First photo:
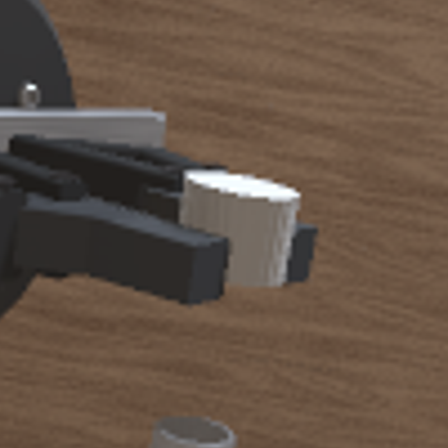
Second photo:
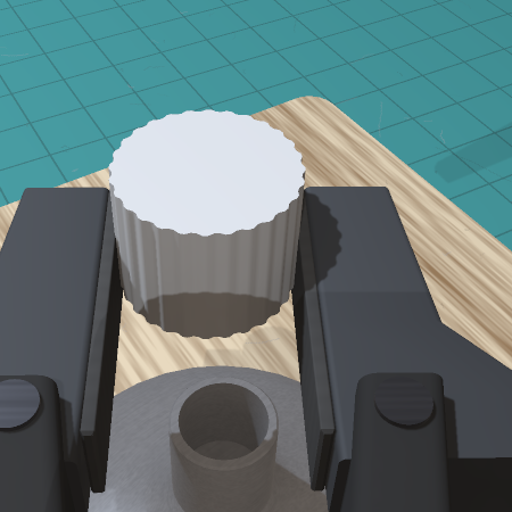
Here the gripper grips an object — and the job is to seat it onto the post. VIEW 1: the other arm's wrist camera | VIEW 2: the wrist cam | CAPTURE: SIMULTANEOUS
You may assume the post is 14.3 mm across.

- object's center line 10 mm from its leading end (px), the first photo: [238, 210]
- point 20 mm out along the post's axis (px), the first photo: [213, 318]
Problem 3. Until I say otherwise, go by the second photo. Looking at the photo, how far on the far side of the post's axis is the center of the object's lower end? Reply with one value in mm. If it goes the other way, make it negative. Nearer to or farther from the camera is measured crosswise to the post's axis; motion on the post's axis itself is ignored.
0.0
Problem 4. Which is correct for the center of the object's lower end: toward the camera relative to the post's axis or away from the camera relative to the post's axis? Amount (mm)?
0.0 mm
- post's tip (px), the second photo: [223, 420]
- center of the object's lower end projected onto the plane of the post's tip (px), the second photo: [208, 420]
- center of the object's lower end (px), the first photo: [228, 270]
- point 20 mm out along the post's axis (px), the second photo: [225, 319]
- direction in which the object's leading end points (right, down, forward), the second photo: [-0.01, 0.72, 0.70]
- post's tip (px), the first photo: [195, 430]
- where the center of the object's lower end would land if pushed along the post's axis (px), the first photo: [201, 427]
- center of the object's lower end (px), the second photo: [207, 270]
